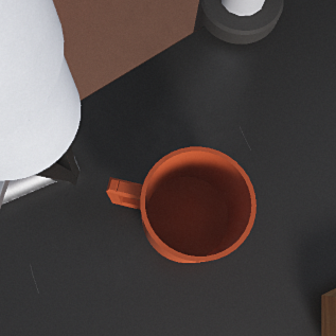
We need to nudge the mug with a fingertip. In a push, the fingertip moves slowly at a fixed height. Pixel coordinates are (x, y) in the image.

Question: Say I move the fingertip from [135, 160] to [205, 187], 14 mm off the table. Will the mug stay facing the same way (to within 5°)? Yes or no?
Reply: No
